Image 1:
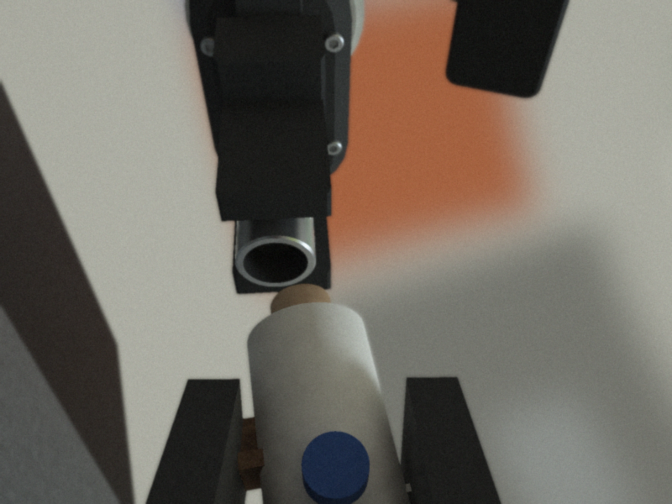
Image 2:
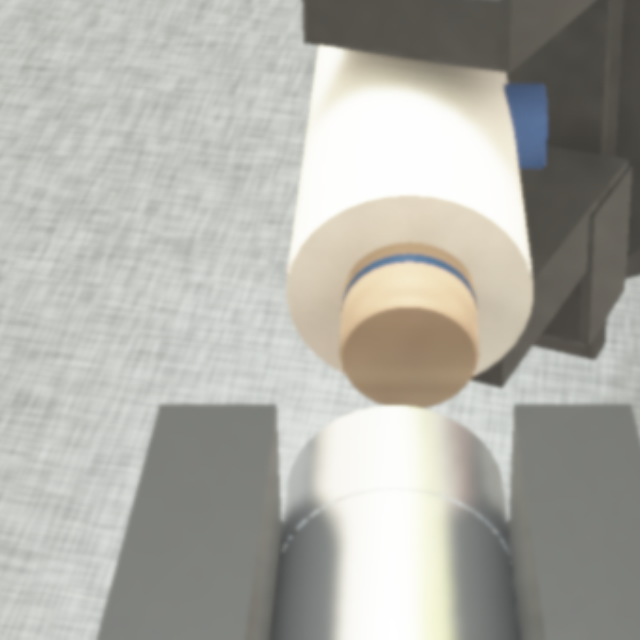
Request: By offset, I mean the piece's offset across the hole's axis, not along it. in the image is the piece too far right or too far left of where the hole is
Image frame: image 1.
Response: too far right
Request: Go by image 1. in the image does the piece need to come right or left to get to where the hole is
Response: left
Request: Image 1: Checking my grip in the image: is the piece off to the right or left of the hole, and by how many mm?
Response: Right, 4.7 mm
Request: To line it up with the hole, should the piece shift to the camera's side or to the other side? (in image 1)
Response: the other side
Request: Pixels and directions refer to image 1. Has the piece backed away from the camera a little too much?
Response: No
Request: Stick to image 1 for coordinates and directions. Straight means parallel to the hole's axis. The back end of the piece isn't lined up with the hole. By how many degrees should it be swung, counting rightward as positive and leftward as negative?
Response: -6.3°
